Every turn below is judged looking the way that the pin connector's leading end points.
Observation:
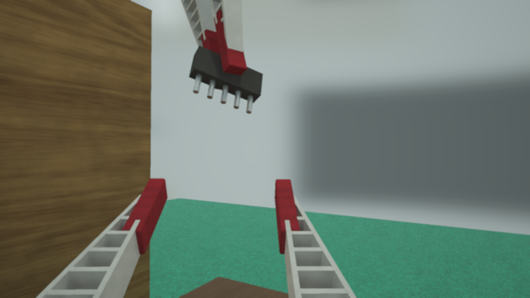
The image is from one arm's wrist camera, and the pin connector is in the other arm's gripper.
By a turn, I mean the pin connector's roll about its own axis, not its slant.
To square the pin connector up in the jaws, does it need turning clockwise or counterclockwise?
counterclockwise
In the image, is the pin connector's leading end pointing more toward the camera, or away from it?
toward
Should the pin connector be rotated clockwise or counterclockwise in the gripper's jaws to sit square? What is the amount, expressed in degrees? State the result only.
5° counterclockwise
